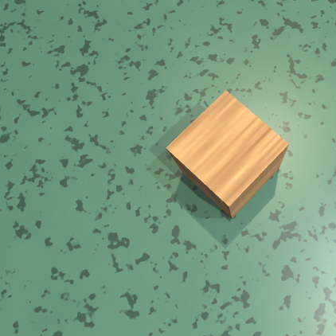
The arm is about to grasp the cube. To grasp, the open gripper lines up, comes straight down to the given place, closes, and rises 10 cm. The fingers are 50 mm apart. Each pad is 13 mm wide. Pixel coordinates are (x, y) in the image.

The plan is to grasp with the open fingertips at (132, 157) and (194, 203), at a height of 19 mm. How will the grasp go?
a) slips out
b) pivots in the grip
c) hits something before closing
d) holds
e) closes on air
e
